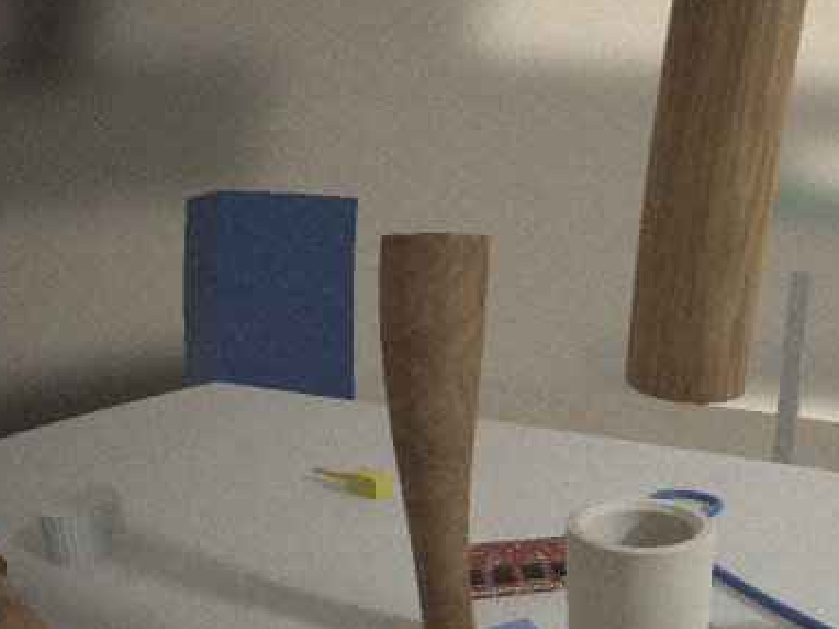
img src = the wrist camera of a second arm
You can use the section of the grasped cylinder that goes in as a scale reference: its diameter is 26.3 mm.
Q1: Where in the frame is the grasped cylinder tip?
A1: (685, 382)
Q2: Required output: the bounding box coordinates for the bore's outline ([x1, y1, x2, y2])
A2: [585, 503, 695, 543]
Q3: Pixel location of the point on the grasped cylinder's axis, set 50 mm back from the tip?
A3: (715, 150)
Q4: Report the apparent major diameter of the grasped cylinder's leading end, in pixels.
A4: 120 px
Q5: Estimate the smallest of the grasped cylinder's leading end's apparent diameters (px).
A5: 38 px
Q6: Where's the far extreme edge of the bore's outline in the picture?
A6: (642, 503)
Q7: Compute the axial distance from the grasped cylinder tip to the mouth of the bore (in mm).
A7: 37.5 mm
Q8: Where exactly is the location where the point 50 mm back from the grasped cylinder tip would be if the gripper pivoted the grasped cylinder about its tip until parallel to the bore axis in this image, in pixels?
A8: (705, 152)
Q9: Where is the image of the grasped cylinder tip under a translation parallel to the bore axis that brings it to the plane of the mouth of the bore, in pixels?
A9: (676, 542)
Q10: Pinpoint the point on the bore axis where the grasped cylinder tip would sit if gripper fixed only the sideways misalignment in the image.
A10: (646, 372)
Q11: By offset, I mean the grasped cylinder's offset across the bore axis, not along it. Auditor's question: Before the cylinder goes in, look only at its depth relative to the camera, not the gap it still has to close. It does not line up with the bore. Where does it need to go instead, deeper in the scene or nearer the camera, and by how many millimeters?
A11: Deeper in the scene, 12.3 mm
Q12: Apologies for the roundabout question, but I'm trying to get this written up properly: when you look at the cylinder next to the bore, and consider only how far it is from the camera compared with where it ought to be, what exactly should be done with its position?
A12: Move it farther from the camera
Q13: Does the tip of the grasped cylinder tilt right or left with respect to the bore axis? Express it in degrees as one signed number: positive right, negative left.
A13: -2
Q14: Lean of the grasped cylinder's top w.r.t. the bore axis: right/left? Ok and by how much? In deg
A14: Right, 2°
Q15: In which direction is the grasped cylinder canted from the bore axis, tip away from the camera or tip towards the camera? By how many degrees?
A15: Away, 9°
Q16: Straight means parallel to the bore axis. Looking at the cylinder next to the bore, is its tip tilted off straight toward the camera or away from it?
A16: Its tip is tilted off away from the camera.
